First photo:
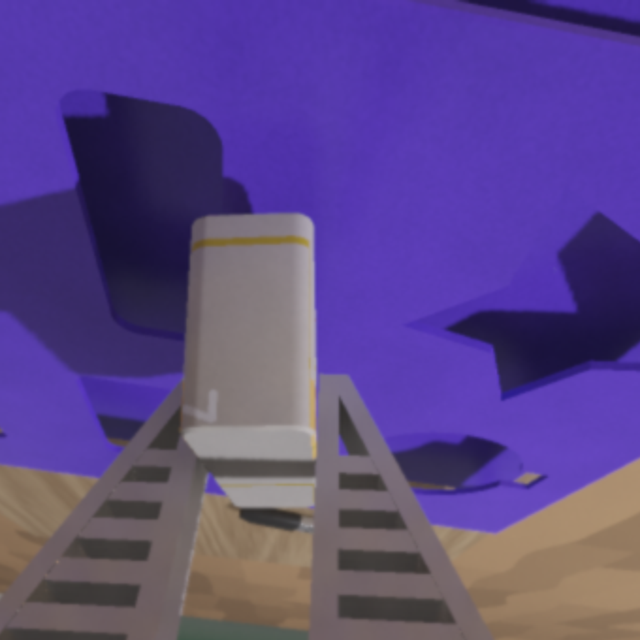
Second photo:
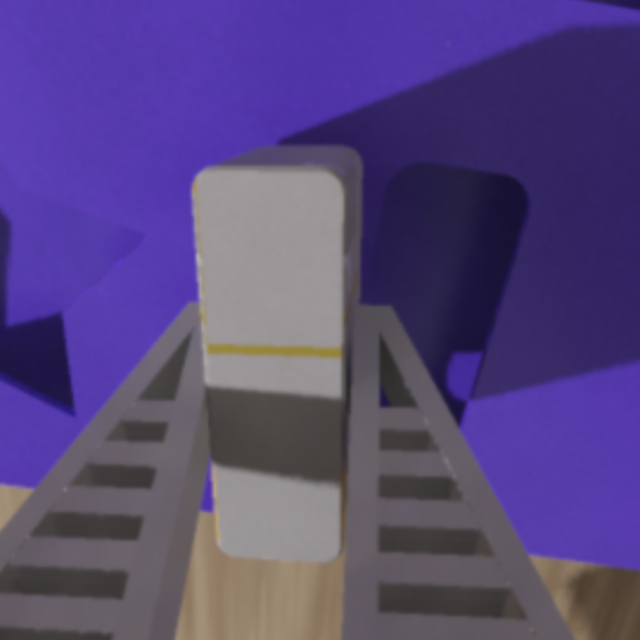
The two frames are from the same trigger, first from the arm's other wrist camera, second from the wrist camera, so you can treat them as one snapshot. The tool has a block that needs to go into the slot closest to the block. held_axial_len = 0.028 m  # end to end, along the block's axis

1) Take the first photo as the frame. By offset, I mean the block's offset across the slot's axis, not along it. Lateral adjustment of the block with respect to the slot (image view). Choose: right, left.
Left
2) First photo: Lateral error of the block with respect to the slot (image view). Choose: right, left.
Right
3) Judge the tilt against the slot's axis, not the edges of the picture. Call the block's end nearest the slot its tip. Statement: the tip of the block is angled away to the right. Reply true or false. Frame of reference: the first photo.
false
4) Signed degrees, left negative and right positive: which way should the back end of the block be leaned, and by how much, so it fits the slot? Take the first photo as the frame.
-7°
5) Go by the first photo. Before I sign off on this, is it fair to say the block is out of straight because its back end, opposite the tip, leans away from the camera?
Yes
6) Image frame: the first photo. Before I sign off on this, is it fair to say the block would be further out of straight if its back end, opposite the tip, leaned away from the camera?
Yes
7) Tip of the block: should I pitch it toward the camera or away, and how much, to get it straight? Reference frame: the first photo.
Away, 5°
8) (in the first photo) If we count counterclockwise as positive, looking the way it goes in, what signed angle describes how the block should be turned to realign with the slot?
-10°
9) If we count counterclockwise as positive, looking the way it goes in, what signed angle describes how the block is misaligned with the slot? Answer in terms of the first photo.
10°
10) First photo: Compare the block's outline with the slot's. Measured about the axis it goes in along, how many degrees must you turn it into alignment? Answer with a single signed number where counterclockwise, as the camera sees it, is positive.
-10 degrees
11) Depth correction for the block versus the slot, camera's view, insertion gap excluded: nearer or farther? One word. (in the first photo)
nearer
